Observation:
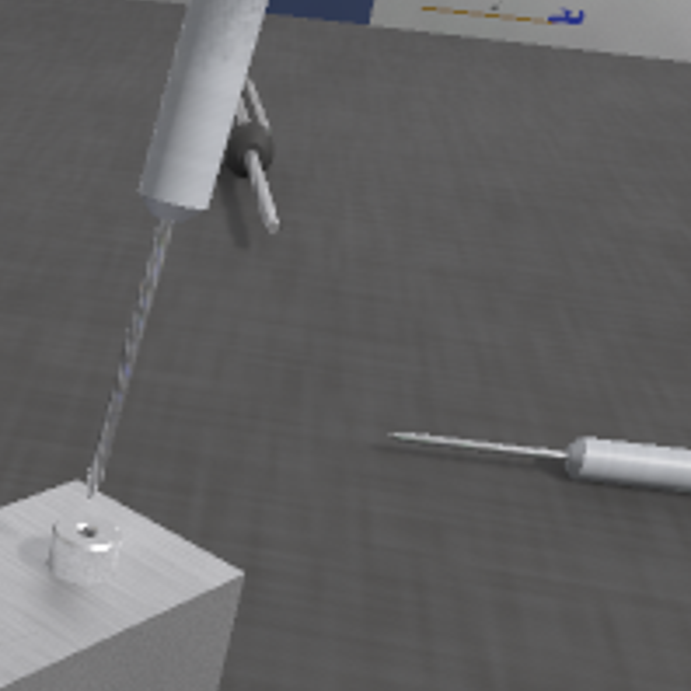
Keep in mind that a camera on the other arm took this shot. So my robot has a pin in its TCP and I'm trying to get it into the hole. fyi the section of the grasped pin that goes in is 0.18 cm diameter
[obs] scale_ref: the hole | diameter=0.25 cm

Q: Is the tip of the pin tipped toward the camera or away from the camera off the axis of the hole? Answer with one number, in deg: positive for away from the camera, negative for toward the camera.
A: -9
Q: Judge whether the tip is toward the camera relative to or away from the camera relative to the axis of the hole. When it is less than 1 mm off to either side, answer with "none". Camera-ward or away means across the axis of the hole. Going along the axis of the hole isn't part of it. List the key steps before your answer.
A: Tip at [88, 499], hole at [87, 530]
Gap along the axis ≈ 4.0 mm
Pushed straight in, it lands at [84, 528]
Its miss has a component of 1.0 px away from the camera
Scale that way ≈ 3.97 px/mm
Offset = 1.0 / 3.97 = 0.3 mm
Answer: none
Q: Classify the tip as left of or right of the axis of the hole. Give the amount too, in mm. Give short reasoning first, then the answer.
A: Tip at [88, 499], hole at [87, 530]
Gap along the axis ≈ 4.0 mm
Pushed straight in, it lands at [84, 528]
Its miss has a component of 3.0 px left
Scale that way ≈ 8.2 px/mm
Offset = 3.0 / 8.2 = 0.4 mm
Answer: Left, 0.4 mm
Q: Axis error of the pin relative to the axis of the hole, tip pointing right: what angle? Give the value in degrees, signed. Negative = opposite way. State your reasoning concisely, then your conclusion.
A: Tip at [88, 499]
50 mm back along its center line: [213, 52]
If it were straight, that would be at [157, 52]
The difference has a component of 57.2 px right
At about 9.92 px/mm, that's 57.2 / 9.92 = 5.8 mm
Its back end leans asin(5.8 / 50) = 7° that way, so its tip points left
Answer: -7
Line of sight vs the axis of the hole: 61 degrees
